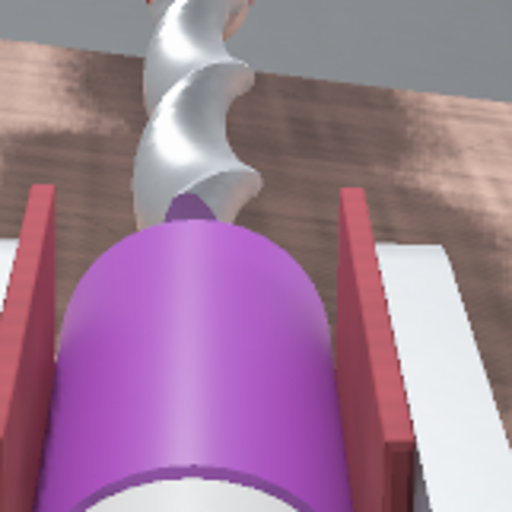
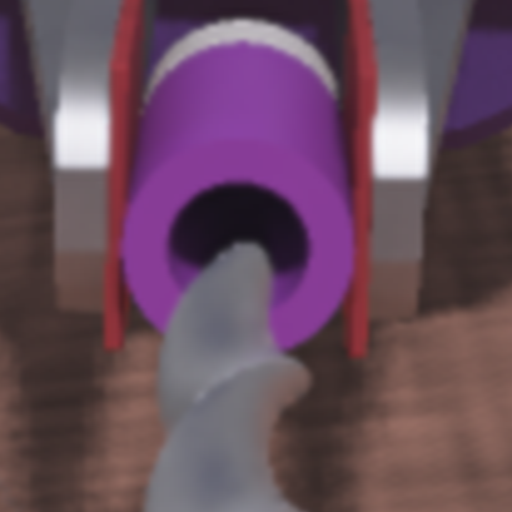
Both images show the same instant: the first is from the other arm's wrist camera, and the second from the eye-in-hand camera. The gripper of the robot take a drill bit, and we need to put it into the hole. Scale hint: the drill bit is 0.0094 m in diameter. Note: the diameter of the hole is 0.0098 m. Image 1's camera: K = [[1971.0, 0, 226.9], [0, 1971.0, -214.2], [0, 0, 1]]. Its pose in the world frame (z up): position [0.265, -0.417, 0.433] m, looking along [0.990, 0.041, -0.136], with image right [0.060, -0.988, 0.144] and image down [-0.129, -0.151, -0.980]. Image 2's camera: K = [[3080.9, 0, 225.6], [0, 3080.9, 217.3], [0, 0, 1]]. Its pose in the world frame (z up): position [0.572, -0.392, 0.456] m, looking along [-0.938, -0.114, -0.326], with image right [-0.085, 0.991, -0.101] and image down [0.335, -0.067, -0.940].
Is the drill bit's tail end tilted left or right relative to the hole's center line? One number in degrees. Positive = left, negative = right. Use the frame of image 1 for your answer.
0.0
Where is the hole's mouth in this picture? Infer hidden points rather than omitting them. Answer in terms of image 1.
(195, 347)
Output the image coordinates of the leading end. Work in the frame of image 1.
(196, 258)
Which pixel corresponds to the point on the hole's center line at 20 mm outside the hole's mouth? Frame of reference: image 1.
(197, 214)
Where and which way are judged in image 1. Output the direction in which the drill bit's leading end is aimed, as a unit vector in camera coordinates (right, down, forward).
[0.01, 0.18, -0.98]
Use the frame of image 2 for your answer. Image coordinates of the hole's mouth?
(238, 250)
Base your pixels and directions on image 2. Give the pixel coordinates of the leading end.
(236, 309)
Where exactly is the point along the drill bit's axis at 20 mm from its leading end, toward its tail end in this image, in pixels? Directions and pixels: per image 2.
(232, 420)
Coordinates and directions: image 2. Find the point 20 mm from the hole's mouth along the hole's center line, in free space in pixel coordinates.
(235, 348)
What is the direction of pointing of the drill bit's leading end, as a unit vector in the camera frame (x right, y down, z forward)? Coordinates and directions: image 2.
[0.01, -0.29, 0.96]
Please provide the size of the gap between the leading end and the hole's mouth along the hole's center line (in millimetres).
13
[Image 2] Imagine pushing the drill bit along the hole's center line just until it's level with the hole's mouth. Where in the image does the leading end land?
(238, 250)
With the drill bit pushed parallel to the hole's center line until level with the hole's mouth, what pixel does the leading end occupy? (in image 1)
(195, 347)
